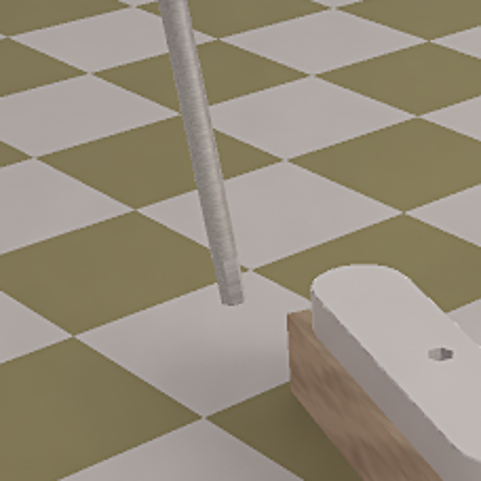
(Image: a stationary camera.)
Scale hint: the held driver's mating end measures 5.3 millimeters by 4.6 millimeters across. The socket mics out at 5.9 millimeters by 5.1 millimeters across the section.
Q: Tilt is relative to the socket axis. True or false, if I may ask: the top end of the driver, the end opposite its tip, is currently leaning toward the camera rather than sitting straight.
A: False

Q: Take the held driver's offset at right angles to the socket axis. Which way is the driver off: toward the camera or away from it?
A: Away from the camera, 16 mm.

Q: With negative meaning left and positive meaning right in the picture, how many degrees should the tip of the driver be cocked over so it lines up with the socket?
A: -7°

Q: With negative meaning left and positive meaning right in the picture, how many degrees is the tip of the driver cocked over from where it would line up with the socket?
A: 7°

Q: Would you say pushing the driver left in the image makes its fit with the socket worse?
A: Yes

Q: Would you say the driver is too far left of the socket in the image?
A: Yes

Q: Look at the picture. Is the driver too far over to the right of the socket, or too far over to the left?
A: left
